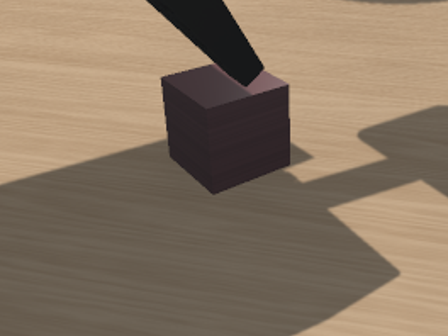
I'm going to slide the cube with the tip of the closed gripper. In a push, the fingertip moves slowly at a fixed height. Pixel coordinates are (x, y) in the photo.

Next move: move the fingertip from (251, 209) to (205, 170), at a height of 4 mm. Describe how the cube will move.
It slides, and turns clockwise by about 35° (seen from above).
